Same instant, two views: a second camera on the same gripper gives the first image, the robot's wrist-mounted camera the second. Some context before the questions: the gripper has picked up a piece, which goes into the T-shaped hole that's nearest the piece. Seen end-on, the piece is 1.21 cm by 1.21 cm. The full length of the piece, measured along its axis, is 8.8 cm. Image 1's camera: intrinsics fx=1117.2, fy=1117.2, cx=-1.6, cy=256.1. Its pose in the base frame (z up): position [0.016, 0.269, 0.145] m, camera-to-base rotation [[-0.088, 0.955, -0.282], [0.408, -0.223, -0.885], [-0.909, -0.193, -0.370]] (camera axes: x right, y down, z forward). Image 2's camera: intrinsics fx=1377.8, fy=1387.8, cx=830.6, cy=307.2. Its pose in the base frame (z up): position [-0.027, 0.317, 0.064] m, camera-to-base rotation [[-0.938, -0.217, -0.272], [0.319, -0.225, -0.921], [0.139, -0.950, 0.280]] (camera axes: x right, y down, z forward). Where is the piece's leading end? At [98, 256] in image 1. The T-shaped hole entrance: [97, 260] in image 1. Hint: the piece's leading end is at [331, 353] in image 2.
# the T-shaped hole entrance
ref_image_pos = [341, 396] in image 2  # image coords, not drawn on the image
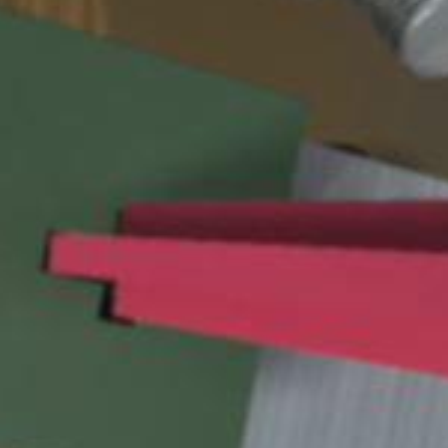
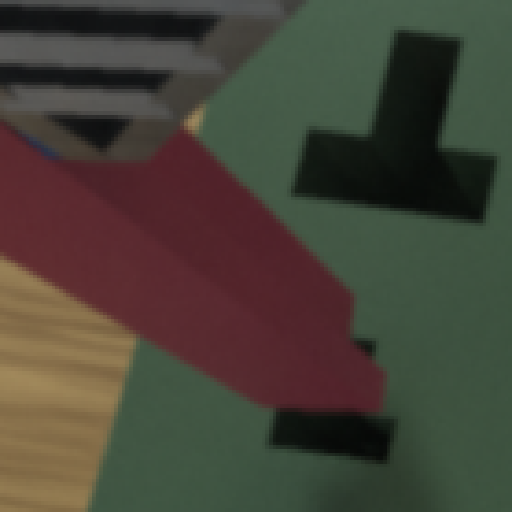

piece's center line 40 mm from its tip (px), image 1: [351, 279]
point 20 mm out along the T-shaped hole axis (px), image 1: [190, 271]
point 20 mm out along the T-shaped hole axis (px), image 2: [278, 350]
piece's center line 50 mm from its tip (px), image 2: [118, 182]
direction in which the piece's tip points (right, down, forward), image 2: [-0.06, 0.27, 0.96]
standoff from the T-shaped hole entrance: 6.5 mm
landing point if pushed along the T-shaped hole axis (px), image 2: [349, 368]
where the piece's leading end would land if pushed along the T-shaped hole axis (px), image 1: [72, 254]
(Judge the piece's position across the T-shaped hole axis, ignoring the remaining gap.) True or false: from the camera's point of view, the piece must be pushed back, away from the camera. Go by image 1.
True
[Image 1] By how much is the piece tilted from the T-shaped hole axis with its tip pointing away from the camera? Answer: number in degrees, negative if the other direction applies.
-1
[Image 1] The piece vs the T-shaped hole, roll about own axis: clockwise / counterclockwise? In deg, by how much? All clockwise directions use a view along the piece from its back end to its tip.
counterclockwise, 7°
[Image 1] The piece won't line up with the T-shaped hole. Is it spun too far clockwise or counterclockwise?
It's spun 7° too far counterclockwise.
